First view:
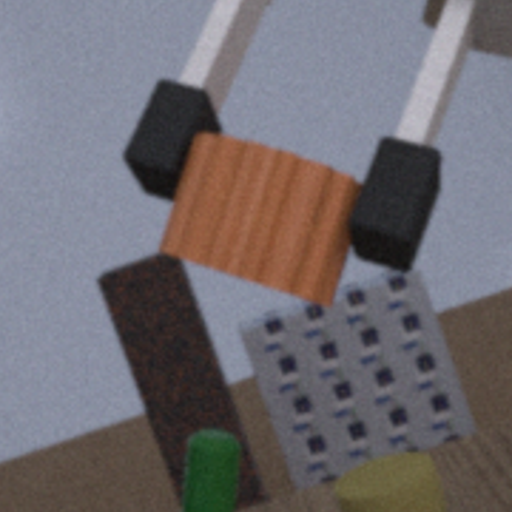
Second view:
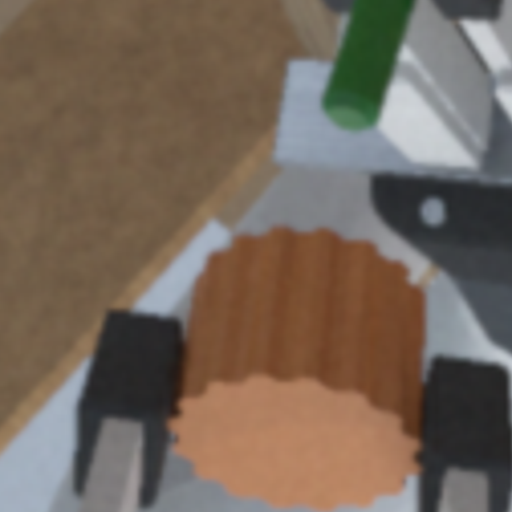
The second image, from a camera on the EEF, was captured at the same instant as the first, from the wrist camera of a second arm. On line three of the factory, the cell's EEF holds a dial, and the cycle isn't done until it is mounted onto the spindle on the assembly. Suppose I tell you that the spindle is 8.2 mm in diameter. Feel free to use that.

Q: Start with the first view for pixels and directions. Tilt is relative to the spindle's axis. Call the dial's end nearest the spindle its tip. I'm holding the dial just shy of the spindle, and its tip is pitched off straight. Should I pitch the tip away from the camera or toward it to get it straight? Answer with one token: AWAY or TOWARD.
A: AWAY
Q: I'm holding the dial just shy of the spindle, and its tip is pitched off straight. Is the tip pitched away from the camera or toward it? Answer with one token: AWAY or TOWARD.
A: TOWARD
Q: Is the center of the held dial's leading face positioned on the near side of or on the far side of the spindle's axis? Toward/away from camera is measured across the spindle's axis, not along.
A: Near side
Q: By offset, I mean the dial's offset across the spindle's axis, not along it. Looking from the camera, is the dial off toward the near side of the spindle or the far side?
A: Near side
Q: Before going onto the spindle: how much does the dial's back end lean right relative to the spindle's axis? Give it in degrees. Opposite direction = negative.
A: 12.3
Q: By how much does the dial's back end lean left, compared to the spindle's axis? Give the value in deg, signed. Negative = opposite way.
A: -12.3
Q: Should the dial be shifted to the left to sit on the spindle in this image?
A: Yes
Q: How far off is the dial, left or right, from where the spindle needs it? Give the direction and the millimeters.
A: 1.9 mm right
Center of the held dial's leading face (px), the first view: [243, 279]
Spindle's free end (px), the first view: [215, 434]
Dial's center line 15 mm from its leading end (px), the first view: [274, 185]
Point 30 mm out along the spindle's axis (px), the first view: [235, 242]
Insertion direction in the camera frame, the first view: [-0.10, 0.99, 0.05]
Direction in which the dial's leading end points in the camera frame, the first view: [-0.31, 0.95, -0.03]
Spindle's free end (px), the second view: [347, 119]
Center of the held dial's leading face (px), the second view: [310, 298]
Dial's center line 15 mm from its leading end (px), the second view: [297, 415]
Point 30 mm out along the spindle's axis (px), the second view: [279, 331]
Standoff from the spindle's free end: 24.6 mm
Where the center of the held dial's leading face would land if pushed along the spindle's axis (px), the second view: [363, 127]
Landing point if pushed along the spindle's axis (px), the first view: [227, 438]
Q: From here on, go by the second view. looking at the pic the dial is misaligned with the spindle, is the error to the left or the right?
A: to the right
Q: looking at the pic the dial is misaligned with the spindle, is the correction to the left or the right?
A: to the left
